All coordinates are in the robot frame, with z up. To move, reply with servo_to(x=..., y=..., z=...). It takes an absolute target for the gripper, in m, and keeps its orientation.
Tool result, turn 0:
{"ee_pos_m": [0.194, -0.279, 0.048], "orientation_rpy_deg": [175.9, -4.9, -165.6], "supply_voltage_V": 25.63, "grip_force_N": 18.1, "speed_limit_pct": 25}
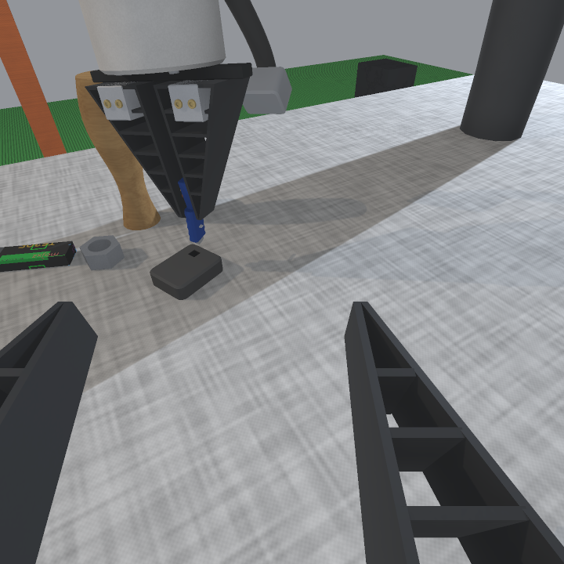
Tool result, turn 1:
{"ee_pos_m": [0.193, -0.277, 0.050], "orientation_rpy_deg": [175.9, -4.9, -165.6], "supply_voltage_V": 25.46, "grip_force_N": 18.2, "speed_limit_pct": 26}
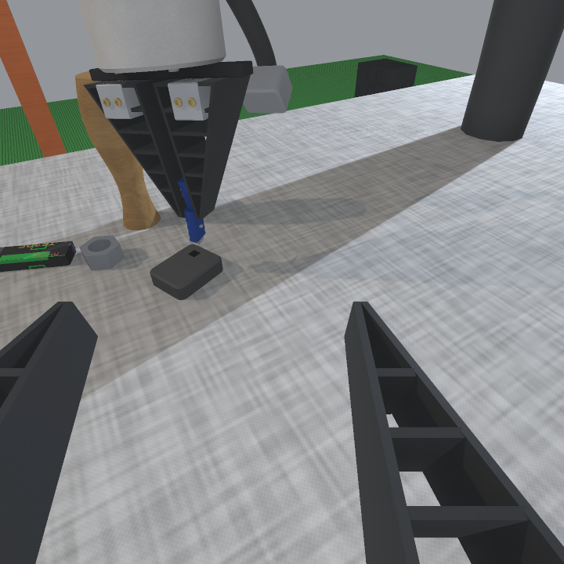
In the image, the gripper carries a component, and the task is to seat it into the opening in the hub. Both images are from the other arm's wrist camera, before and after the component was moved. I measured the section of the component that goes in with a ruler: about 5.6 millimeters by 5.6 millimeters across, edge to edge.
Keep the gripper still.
servo_to(x=0.193, y=-0.277, z=0.050)
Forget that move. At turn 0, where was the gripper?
[0.194, -0.279, 0.048]
